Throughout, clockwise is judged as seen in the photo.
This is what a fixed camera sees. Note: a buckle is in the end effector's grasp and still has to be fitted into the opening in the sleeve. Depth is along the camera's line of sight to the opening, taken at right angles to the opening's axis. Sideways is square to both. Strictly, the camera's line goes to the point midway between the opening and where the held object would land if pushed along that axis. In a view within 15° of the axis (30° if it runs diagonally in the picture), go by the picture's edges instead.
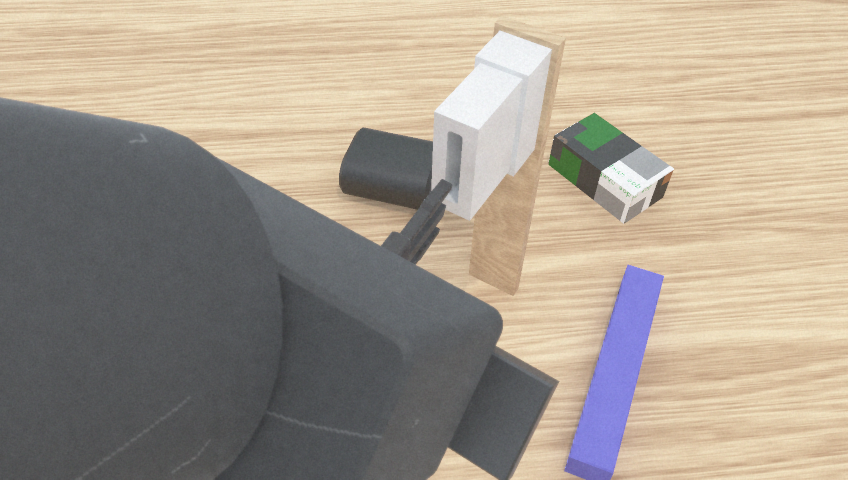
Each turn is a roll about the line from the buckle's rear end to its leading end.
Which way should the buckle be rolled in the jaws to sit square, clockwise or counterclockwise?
counterclockwise
